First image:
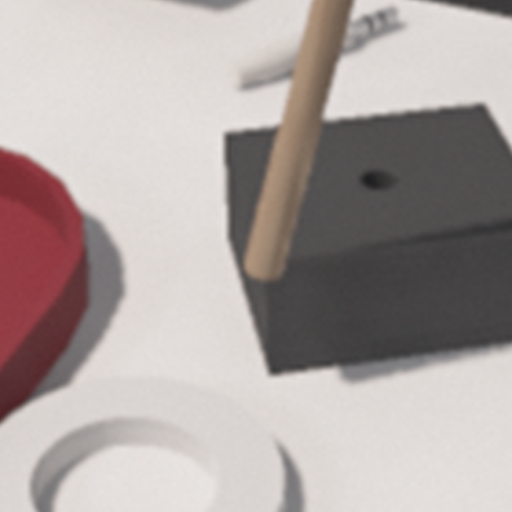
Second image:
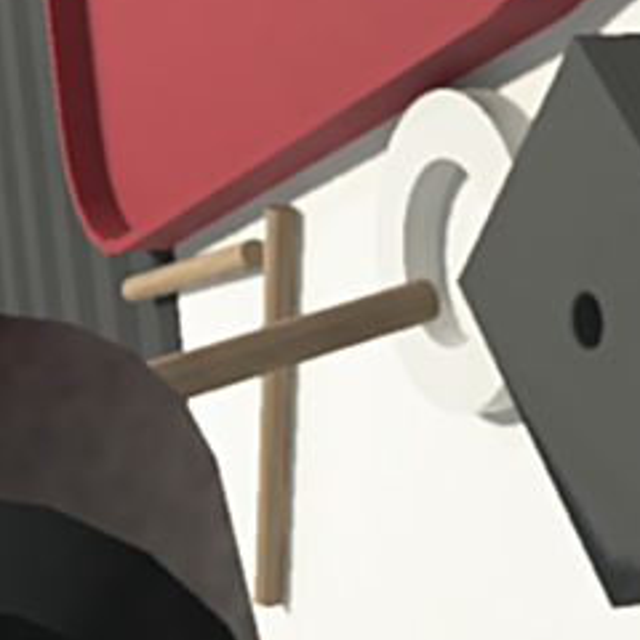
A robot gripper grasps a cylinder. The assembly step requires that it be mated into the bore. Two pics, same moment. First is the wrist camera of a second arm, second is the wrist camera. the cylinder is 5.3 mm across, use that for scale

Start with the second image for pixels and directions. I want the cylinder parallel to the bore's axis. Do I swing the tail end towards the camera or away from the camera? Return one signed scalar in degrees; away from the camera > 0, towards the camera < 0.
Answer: 7.7
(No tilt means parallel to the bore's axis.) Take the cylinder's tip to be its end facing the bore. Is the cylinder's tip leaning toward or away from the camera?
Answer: It's leaning away from the camera.
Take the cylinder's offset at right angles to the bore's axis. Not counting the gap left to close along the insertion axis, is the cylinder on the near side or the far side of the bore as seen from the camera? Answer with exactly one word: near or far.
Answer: far
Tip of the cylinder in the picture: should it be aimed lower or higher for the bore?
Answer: lower
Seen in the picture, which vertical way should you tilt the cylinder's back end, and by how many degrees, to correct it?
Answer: Up, 11.2°
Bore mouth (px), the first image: (379, 178)
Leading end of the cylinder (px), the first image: (263, 268)
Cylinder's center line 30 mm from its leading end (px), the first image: (312, 81)
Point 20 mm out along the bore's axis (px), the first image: (381, 63)
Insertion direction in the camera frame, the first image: [0.02, 0.76, 0.66]
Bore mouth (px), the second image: (586, 321)
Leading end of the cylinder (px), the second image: (426, 299)
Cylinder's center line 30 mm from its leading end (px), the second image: (202, 370)
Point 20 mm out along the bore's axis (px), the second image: (400, 337)
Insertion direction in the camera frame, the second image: [0.97, -0.08, 0.24]
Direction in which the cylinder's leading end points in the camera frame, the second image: [0.89, -0.27, 0.36]
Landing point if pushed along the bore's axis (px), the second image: (441, 298)
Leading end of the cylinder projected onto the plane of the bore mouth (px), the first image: (263, 279)
